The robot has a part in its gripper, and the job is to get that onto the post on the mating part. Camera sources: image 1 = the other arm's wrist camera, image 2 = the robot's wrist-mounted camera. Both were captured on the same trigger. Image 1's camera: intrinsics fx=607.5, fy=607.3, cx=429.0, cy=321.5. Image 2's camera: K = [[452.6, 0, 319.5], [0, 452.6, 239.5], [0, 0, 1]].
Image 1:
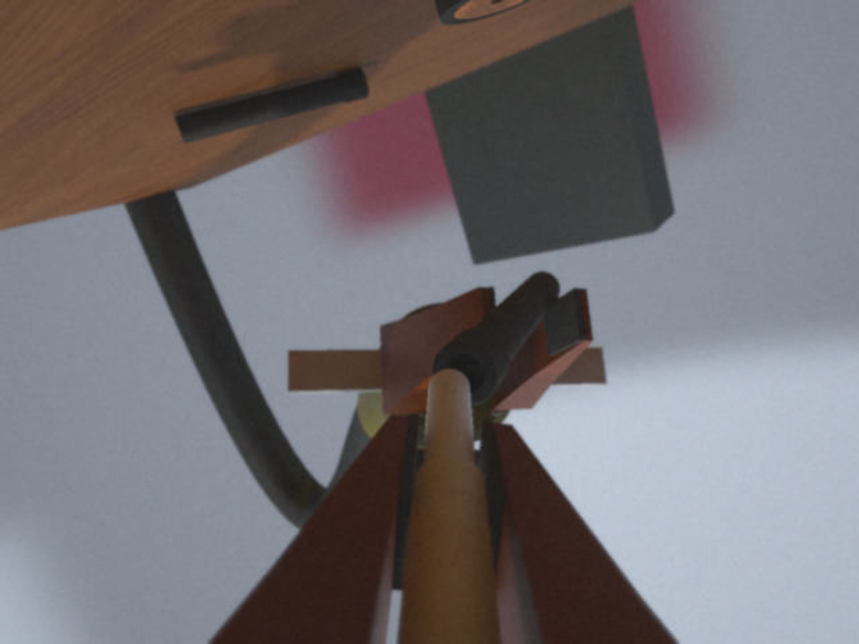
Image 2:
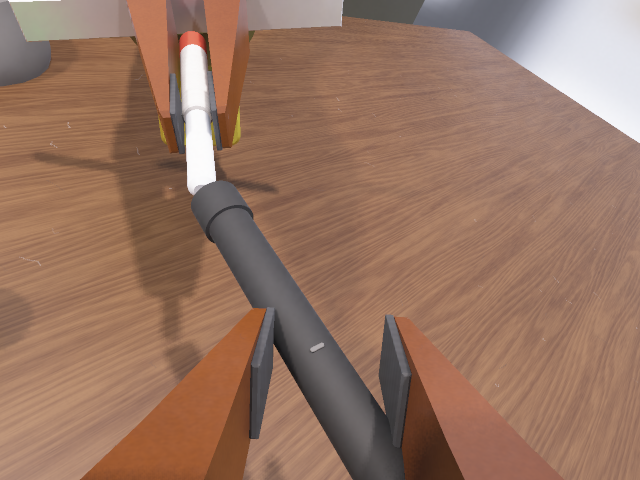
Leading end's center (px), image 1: (464, 374)
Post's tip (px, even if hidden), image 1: (449, 384)
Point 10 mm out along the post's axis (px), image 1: (449, 366)
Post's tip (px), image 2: (202, 190)
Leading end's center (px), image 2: (214, 200)
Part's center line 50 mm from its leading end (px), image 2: (303, 341)
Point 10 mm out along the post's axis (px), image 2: (204, 216)
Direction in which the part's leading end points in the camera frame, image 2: [-0.51, -0.66, 0.55]
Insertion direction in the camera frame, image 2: [-0.21, -0.74, 0.64]
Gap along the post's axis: 0.3 cm
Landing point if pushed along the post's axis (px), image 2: (213, 193)
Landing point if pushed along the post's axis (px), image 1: (464, 379)
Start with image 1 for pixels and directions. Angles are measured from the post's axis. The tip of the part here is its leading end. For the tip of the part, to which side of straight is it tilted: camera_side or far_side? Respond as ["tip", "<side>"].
["tip", "camera_side"]
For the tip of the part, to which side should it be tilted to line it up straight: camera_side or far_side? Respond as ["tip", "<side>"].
["tip", "far_side"]
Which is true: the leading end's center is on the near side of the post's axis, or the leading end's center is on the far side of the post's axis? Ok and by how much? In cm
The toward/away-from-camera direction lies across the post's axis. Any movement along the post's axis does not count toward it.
Near side, 0.1 cm
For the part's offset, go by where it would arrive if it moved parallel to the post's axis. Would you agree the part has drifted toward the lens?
Yes
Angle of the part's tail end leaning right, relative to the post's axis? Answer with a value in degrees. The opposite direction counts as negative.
19
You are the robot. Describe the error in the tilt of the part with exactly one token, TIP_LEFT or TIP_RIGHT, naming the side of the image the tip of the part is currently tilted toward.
TIP_LEFT
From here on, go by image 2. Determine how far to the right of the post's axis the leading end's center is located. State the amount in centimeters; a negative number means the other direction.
0.3
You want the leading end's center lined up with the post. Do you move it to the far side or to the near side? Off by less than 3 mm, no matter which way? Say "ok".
ok
